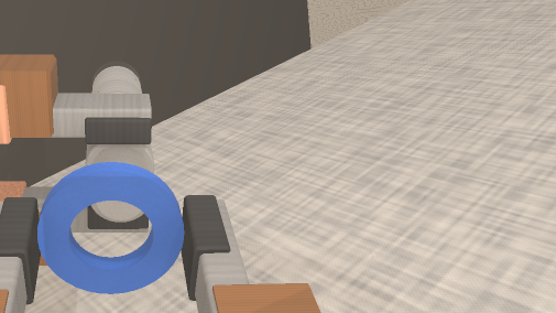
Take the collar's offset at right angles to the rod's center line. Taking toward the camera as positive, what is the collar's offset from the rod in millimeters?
-1 mm
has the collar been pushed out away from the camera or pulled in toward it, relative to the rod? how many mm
pushed out away from the camera, 1 mm
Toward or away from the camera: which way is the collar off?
Away from the camera
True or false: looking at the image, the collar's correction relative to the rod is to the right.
True
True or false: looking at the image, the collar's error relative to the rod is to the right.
False
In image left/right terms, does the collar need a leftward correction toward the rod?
No
